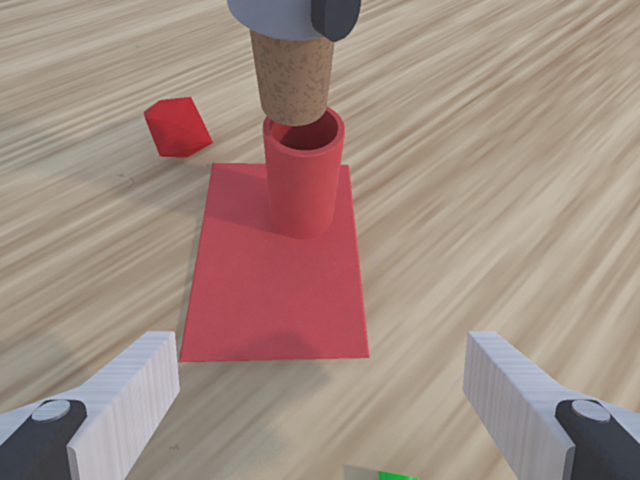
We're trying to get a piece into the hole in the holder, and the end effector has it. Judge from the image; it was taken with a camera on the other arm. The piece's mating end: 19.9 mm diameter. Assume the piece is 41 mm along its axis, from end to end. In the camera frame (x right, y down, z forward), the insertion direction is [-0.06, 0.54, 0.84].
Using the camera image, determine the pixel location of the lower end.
[293, 102]
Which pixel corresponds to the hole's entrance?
[304, 126]
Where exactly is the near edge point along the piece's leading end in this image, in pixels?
[293, 125]
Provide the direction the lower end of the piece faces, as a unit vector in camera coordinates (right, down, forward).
[-0.05, 0.49, 0.87]
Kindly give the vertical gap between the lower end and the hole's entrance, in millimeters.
7.4 mm
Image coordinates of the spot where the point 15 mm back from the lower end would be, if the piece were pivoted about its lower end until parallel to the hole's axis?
[293, 50]
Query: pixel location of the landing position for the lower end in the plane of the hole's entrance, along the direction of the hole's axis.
[294, 123]
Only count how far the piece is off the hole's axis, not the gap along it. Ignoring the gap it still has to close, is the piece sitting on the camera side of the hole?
No
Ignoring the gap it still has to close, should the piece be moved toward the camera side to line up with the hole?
Yes
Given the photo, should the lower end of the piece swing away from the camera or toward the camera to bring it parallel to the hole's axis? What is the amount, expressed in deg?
toward, 3.4°
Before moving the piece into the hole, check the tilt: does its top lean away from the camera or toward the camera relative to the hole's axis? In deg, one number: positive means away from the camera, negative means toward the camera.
-3.4
